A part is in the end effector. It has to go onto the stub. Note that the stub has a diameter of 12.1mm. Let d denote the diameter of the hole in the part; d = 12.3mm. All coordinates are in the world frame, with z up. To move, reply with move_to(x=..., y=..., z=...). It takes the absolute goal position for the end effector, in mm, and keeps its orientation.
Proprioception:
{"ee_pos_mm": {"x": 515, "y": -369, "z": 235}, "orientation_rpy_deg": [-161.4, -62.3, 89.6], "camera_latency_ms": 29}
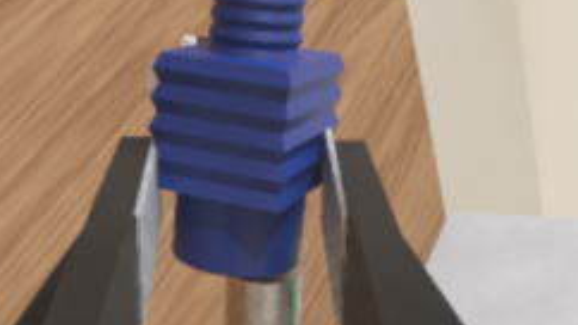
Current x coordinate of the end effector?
515 mm
